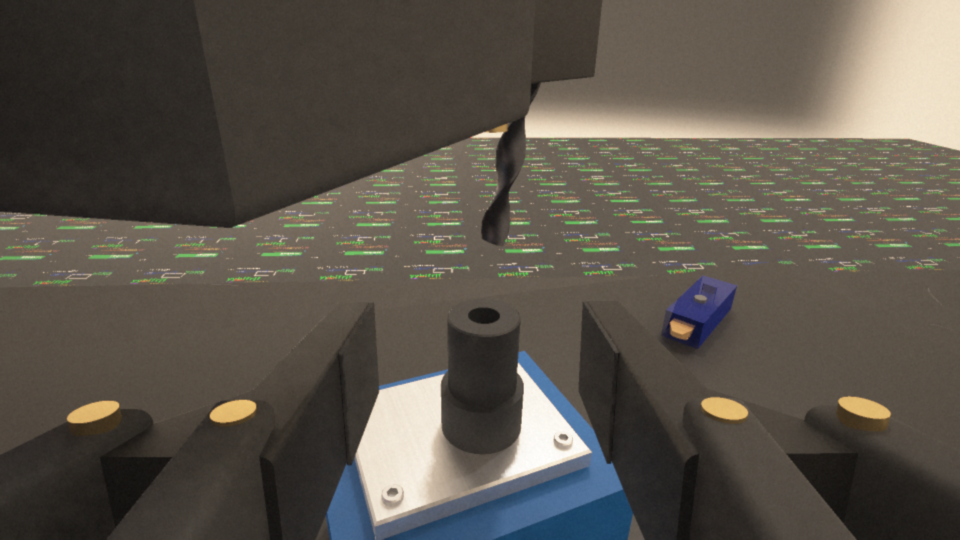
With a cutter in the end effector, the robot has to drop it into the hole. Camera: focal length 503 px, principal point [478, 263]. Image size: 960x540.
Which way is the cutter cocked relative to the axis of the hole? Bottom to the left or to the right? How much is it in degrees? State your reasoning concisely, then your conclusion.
Bottom at [492, 241]
20 mm back along its center line: [510, 155]
If it were straight, that would be at [494, 155]
The difference has a component of 15.9 px to the right
At about 4.61 px/mm, that's 15.9 / 4.61 = 3.4 mm
Its back end leans asin(3.4 / 20) = 10° that way, so its bottom points to the left
=> Left, 10°
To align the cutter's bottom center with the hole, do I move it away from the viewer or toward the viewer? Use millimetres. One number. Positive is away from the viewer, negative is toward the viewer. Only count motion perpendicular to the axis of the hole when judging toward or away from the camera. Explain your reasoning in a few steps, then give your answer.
Bottom at [492, 241], hole at [484, 315]
Gap along the axis ≈ 19.8 mm
Pushed straight in, it lands at [489, 315]
Its miss has a component of 0.1 px toward the viewer
Scale that way ≈ 2.08 px/mm
Offset = 0.1 / 2.08 = 0.0 mm
=> 0.0
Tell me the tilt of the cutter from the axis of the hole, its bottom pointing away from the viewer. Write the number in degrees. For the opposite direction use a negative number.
-9
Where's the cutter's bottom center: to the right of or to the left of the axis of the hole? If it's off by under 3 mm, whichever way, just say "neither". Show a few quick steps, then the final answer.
Bottom at [492, 241], hole at [484, 315]
Gap along the axis ≈ 19.8 mm
Pushed straight in, it lands at [489, 315]
Its miss has a component of 5.9 px to the right
Scale that way ≈ 4.04 px/mm
Offset = 5.9 / 4.04 = 1.5 mm
=> neither
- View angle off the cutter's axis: 76°
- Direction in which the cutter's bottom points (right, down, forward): [-0.19, 0.94, 0.28]
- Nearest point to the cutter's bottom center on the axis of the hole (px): [485, 241]
